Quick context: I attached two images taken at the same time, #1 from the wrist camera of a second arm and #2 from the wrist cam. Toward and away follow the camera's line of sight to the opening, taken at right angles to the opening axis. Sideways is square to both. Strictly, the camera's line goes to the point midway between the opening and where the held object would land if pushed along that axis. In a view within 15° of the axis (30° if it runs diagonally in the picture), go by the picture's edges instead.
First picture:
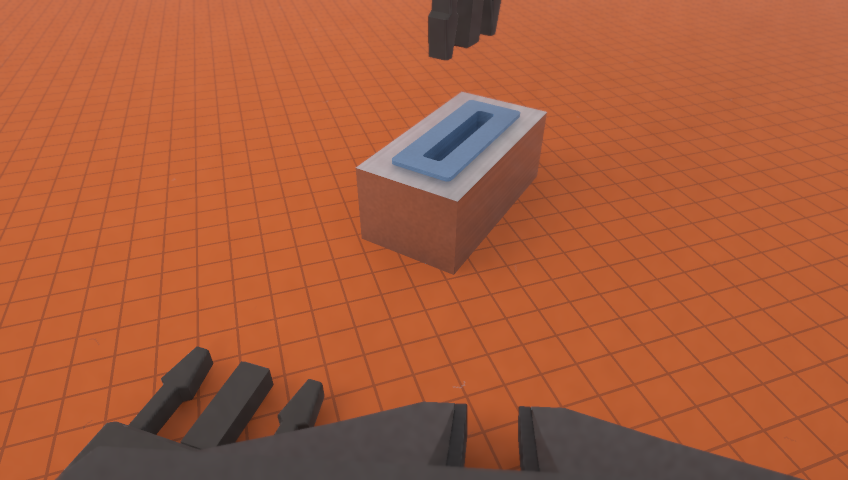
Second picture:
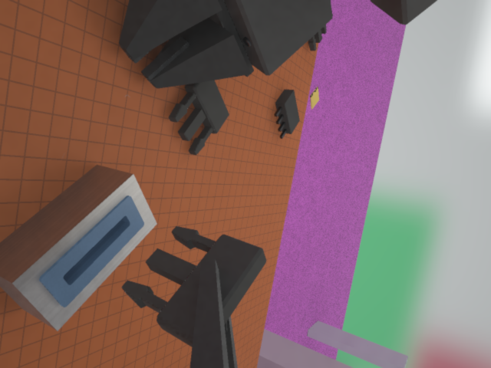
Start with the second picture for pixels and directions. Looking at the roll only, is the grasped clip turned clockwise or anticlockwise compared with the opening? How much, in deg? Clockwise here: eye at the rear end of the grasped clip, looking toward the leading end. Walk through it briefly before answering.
Across its leading end, its midline runs from [124, 291] to [178, 229]
Matched to the opening, that would run from [123, 290] to [179, 231]
So it's rolled about 3° anticlockwise
Answer: 3° anticlockwise
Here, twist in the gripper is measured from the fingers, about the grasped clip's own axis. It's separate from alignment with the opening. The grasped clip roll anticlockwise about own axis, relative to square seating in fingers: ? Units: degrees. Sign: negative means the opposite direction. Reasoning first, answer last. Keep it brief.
Across its leading end, its midline runs from [124, 291] to [178, 229]
Square in the fingers, that would run from [123, 290] to [179, 231]
So it's rolled about 3° anticlockwise
Answer: 3
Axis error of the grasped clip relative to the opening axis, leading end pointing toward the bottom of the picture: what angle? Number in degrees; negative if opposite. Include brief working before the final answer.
Leading end at [153, 258]
30 mm back along its center line: [214, 287]
If it were straight, that would be at [218, 284]
The difference has a component of 4.3 px toward the bottom of the picture
At about 3.09 px/mm, that's 4.3 / 3.09 = 1.4 mm
Its rear end leans asin(1.4 / 30) = 3° that way, so its leading end points toward the top of the picture
Answer: -3
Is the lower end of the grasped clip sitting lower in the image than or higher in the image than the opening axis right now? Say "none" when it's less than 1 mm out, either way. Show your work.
Leading end at [153, 258], opening at [99, 248]
Gap along the axis ≈ 27.2 mm
Pushed straight in, it lands at [104, 239]
Its miss has a component of 10.6 px toward the top of the picture
Scale that way ≈ 2.55 px/mm
Offset = 10.6 / 2.55 = 4.2 mm
Answer: higher
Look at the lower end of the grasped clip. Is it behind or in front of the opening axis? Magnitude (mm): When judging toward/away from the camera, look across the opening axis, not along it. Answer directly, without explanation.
0.3 mm behind
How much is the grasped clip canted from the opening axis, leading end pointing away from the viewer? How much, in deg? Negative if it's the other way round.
3
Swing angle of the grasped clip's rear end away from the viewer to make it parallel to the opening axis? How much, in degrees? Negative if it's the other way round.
3
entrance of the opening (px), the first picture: [460, 133]
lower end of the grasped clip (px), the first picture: [464, 44]
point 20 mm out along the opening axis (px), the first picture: [464, 66]
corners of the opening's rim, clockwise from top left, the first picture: [421, 156], [478, 110], [495, 114], [440, 161]
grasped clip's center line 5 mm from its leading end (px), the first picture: [466, 23]
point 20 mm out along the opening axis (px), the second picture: [134, 263]
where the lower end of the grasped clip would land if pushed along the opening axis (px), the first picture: [459, 140]
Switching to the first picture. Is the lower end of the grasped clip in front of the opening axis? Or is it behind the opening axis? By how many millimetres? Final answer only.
4.1 mm in front
